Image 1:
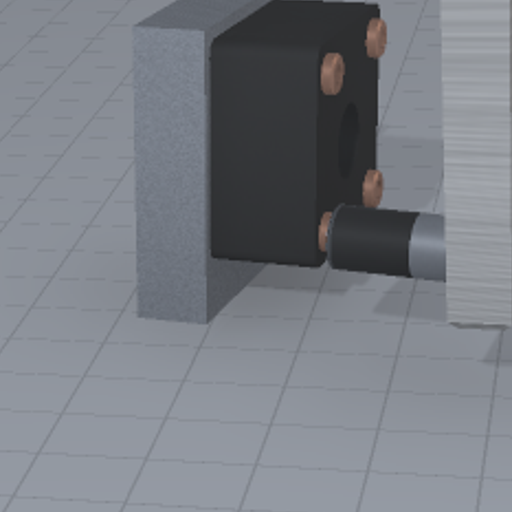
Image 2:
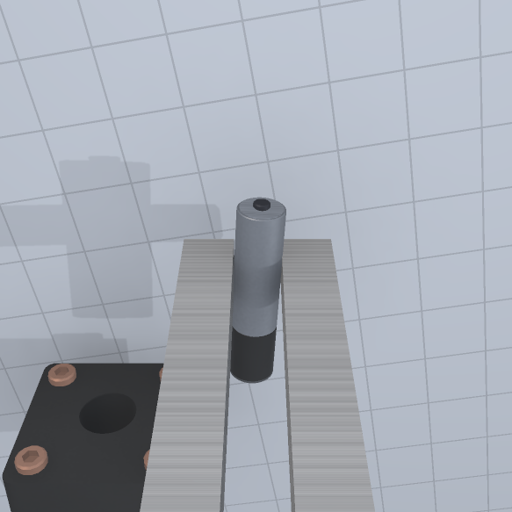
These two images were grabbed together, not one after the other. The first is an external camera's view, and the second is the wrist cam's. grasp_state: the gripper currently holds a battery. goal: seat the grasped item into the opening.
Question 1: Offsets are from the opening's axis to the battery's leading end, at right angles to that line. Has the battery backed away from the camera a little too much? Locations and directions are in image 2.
Yes

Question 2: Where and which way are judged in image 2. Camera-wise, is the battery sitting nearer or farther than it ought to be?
farther

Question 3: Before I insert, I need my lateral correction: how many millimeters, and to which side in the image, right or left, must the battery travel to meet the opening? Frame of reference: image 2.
34.6 mm, left

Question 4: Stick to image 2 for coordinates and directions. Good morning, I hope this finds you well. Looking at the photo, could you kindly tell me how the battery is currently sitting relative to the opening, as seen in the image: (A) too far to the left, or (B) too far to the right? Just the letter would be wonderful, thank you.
B

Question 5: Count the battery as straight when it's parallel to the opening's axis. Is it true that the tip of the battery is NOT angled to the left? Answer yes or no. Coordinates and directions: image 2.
no

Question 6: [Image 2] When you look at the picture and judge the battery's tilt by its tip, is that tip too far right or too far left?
The tip is too far left.
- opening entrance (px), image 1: (348, 141)
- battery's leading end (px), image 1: (335, 236)
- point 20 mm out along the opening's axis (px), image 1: (461, 149)
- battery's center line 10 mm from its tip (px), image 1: (394, 243)
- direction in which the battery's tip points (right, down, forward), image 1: [-0.91, -0.15, 0.40]
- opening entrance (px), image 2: (107, 412)
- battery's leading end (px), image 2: (251, 369)
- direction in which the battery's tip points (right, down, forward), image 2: [-0.05, 0.87, 0.48]
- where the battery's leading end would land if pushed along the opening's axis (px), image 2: (251, 393)
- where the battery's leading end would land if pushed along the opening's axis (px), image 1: (290, 232)
